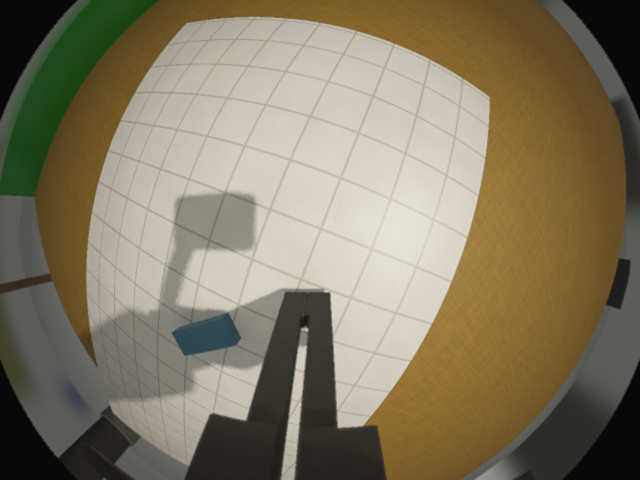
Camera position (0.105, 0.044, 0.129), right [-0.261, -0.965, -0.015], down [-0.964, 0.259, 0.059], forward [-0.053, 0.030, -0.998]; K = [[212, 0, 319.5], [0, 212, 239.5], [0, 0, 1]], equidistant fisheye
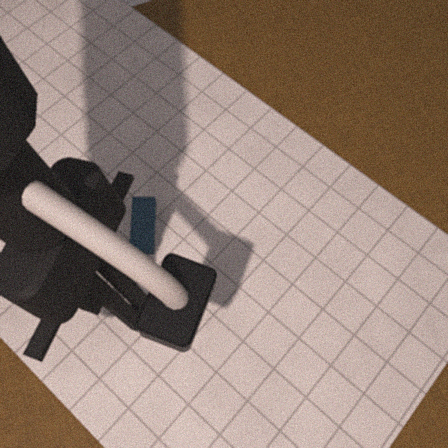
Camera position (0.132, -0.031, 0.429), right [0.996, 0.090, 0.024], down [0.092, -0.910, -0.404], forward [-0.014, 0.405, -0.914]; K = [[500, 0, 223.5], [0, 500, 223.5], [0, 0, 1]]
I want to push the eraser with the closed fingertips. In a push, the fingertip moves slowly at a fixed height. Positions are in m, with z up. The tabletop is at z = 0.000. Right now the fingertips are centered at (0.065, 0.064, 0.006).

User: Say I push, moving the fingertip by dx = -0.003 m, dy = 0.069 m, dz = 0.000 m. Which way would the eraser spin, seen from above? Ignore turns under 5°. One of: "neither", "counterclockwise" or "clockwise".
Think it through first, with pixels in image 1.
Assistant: The push goes from (308, 299) to (215, 321).
In image 1, it goes mostly left.
The center of mass is at (204, 336).
The push's line passes above the center of mass.
Pushing left, above the center of mass, turns it counterclockwise.
Answer: counterclockwise

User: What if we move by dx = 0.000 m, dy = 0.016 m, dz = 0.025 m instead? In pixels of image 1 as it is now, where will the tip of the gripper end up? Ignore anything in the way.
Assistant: (275, 321)

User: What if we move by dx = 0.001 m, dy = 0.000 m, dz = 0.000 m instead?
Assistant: (307, 298)
